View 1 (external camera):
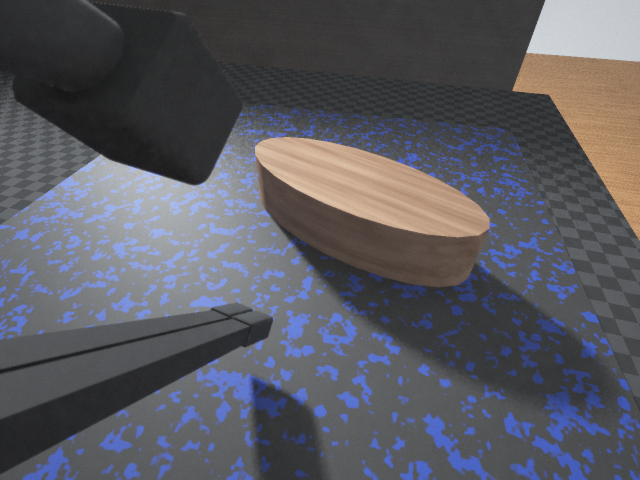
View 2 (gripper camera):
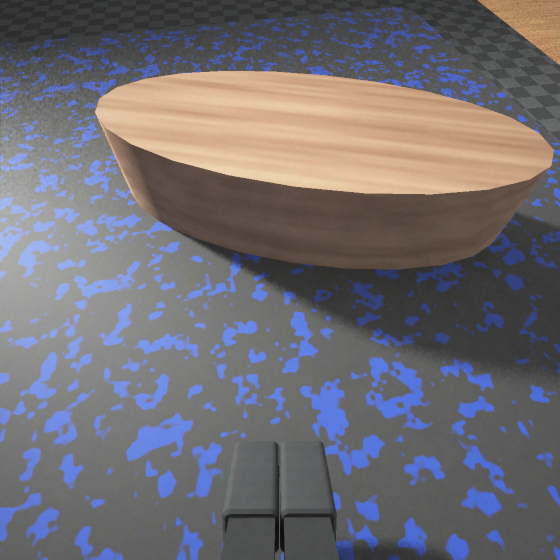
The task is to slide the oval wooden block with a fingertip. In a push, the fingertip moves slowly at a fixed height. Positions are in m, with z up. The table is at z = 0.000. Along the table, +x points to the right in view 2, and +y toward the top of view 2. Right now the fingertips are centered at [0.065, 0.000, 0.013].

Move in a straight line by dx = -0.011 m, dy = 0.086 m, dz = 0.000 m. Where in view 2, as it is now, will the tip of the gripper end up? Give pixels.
[249, 186]

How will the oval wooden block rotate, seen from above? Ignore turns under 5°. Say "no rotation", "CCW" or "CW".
CW

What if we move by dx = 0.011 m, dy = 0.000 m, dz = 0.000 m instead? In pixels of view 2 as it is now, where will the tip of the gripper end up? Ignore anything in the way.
[330, 458]

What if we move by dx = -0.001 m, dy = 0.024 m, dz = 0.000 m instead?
[275, 352]

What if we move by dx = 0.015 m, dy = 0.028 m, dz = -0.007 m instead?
[334, 350]

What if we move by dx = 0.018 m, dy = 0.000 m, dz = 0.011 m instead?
[374, 450]
